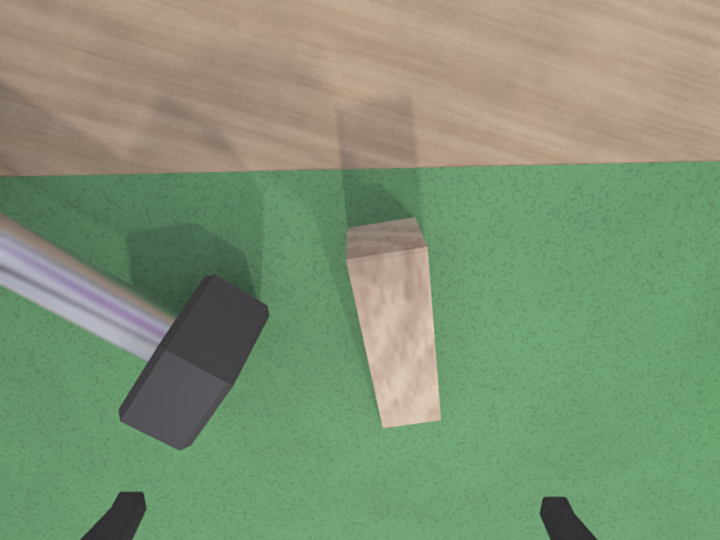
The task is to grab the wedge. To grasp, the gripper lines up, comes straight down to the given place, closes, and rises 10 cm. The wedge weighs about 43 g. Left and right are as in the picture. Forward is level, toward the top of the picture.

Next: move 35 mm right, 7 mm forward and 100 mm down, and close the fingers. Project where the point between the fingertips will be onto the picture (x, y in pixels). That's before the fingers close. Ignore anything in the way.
(426, 312)

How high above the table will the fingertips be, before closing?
11 mm

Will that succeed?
Yes.

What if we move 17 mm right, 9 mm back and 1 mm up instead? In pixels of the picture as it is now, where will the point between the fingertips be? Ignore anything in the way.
(405, 530)

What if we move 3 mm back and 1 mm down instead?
(344, 509)

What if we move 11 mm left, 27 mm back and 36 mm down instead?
(315, 480)

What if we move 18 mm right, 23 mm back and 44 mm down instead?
(395, 453)

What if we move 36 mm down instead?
(346, 417)

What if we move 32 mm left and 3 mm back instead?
(228, 510)

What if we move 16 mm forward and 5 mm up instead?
(343, 470)

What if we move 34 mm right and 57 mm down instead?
(437, 381)
